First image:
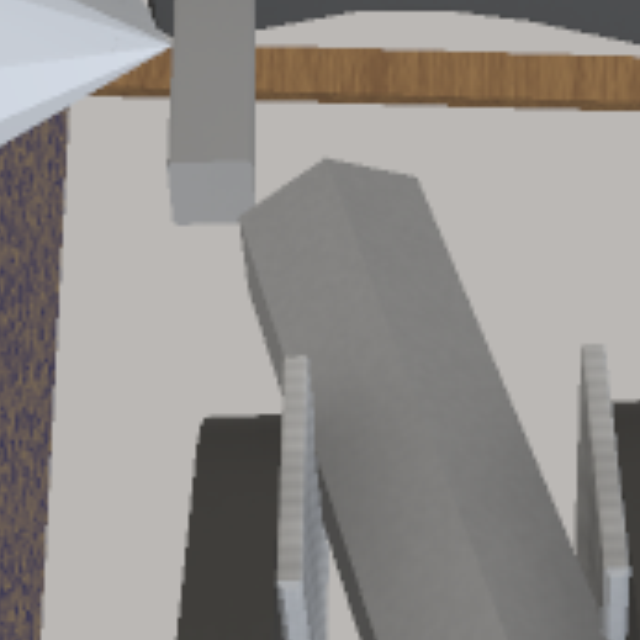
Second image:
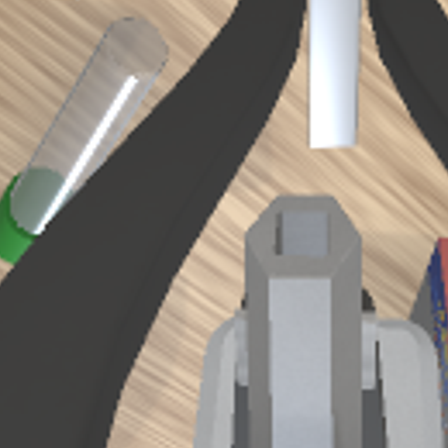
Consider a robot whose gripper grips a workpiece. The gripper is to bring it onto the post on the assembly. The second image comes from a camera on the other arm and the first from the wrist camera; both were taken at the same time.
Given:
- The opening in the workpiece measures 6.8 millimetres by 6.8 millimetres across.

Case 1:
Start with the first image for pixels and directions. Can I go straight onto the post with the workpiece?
Not yet. Tilt the workpiece's back end 12.9 deg left, pivoting on its leading end. Roll it 2.3 deg clockwise, as seen from its back end. Shift the workpiece 8.7 mm left and 4.1 mm farther from the camera. Then guide it straight on.

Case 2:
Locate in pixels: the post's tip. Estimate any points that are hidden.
x=212, y=193

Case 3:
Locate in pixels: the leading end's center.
x=330, y=231

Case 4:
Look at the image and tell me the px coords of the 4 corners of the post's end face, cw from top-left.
x=166, y=163, x=252, y=160, x=256, y=222, x=173, y=225

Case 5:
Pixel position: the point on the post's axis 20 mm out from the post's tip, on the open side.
x=207, y=390

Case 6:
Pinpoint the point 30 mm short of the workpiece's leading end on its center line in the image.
x=451, y=558

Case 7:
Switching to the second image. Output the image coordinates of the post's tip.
x=332, y=124

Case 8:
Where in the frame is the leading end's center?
x=302, y=233

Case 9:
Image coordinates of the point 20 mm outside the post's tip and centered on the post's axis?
x=330, y=223

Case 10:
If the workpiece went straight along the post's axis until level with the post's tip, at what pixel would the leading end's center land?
x=302, y=188

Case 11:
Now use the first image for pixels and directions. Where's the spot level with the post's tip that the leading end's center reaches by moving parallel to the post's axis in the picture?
x=327, y=152

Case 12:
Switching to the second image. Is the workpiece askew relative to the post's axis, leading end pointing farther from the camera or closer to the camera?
Farther

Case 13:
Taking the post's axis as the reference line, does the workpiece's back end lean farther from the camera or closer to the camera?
Closer
